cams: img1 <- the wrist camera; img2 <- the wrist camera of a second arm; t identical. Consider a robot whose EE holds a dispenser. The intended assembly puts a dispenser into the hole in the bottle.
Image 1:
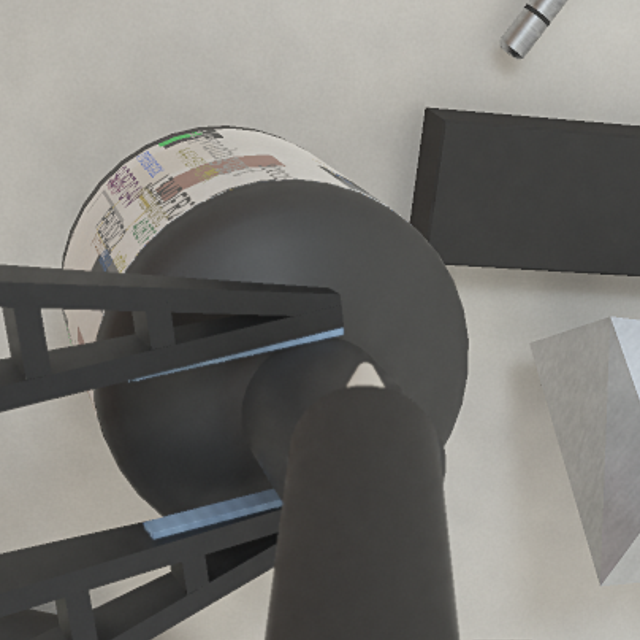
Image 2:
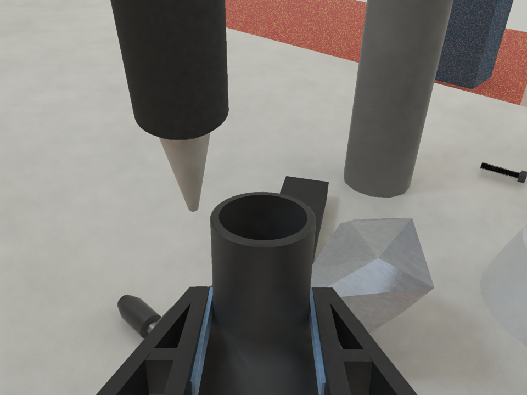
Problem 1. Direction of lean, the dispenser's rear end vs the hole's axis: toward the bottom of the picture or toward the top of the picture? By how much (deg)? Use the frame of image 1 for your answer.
2 deg down

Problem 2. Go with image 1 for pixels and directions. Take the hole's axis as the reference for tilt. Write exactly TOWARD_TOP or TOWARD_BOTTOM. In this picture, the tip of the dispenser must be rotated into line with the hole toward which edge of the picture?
TOWARD_BOTTOM

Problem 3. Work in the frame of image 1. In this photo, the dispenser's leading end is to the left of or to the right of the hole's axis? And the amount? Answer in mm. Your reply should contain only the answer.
0.5 mm left

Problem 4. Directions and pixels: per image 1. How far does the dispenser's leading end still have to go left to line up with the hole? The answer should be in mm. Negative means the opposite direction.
-0.5

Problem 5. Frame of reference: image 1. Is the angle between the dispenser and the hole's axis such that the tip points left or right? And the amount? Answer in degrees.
17 deg right

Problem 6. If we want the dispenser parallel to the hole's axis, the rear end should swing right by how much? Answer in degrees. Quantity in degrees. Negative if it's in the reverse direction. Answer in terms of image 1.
+17

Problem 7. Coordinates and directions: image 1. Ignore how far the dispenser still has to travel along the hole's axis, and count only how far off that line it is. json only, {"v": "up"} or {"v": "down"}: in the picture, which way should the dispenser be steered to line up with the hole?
{"v": "down"}

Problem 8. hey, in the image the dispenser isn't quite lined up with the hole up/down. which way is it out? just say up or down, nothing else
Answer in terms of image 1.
up
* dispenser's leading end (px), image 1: (365, 370)
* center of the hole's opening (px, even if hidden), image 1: (366, 475)
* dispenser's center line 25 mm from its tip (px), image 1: (364, 455)
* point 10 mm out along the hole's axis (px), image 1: (390, 507)
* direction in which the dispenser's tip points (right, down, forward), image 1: [0.02, -0.36, 0.93]
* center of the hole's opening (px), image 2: (263, 215)
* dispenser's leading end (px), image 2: (193, 207)
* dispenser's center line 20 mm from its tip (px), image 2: (184, 131)
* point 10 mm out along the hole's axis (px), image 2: (264, 172)
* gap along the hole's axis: 1.0 mm
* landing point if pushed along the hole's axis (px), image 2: (193, 212)
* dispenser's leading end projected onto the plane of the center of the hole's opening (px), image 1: (363, 368)
